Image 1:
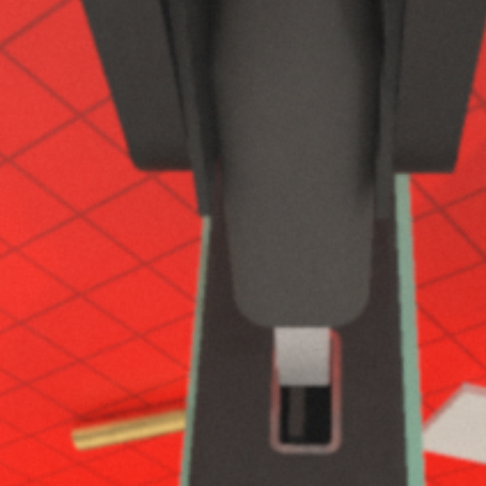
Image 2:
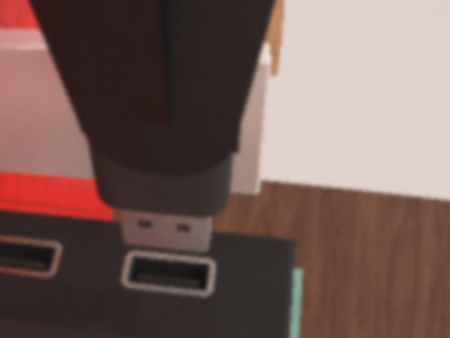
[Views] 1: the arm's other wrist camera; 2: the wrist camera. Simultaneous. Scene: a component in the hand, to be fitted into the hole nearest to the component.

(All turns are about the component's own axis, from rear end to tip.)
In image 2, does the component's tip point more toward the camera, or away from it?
Away
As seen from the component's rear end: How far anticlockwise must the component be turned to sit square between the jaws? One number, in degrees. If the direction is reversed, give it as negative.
-1.7
